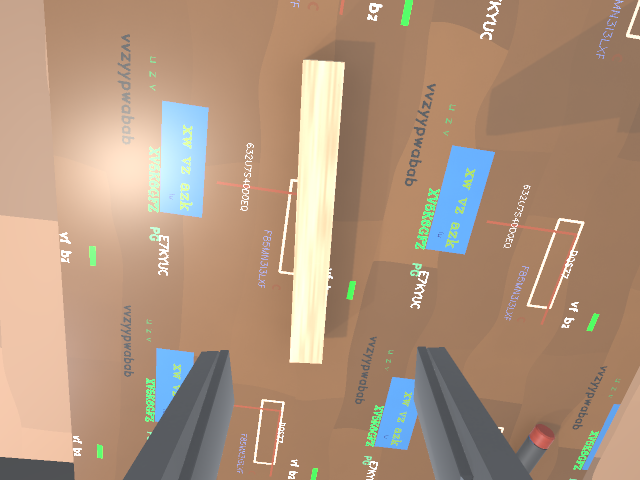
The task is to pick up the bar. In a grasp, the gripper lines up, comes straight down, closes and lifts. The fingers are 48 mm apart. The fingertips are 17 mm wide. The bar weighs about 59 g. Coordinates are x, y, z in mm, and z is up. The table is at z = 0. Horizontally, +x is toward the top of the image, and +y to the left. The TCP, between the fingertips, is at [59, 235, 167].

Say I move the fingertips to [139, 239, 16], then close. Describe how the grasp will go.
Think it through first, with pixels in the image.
Open fingertips: [265, 47] and [361, 45]
Their height above the table: 16 mm
Way in: clear.
The fingers overlap it by 11 mm from their tips.
Width at the pads: 19 mm
Once gripped, the pads press on it head-on.
Weight: about 59 g
Center of mass: [313, 223], 88 mm horizontally from the middle of where it's gripped
The pads can hold that.
Answer: It's held firmly, and lifts cleanly.
